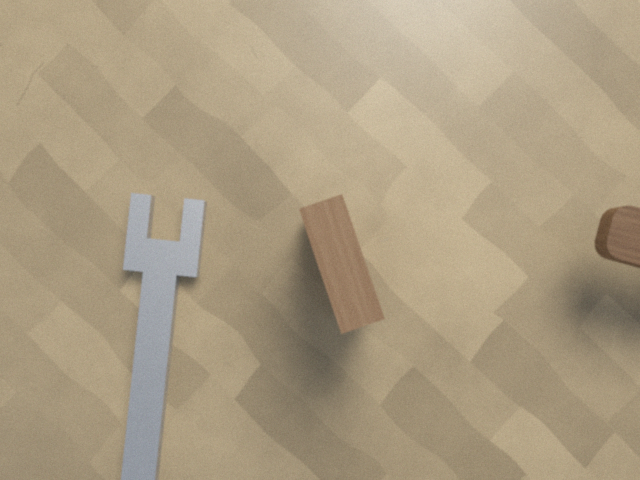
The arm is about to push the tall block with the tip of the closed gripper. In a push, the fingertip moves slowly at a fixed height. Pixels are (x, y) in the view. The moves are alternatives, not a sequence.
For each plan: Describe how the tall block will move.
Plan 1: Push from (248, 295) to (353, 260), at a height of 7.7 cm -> It starts to tip over.
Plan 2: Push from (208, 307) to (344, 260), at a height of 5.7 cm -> It starts to tip over.
